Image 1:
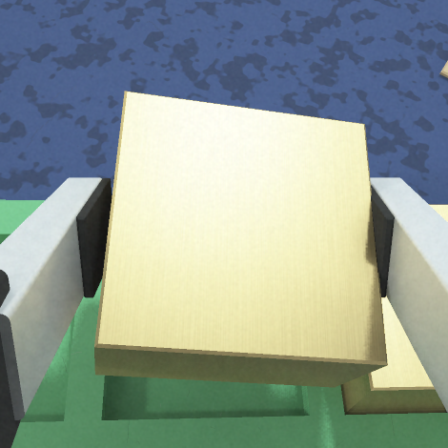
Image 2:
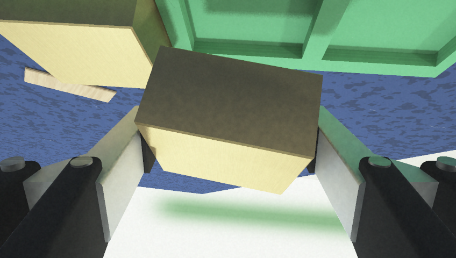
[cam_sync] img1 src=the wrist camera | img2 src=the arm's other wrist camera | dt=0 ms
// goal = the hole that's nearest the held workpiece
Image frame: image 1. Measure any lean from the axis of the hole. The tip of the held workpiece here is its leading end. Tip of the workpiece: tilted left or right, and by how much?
Left by 7°

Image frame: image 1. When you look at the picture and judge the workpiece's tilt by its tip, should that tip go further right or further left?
The tip should go further right.

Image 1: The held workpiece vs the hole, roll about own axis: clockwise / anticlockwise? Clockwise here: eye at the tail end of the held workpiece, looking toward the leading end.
Clockwise

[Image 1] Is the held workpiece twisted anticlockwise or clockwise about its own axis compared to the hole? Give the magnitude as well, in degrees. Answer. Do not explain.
Clockwise, 3 degrees

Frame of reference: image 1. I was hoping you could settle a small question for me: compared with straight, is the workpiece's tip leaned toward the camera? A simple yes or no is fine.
No

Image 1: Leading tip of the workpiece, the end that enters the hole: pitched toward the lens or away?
Away
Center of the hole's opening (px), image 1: (205, 319)
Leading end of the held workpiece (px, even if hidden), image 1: (221, 267)
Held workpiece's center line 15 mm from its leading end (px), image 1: (236, 241)
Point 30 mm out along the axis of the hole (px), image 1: (212, 268)
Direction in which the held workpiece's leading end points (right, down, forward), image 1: [-0.20, 0.41, 0.89]
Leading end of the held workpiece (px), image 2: (236, 97)
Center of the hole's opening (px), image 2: (247, 23)
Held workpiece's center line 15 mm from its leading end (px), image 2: (228, 136)
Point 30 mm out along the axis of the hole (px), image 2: (242, 96)
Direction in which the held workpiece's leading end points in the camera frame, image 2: [0.20, -0.90, 0.38]
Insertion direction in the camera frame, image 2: [0.09, -0.95, 0.28]
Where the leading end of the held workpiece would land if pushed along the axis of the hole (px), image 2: (242, 23)
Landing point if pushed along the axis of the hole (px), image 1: (213, 319)
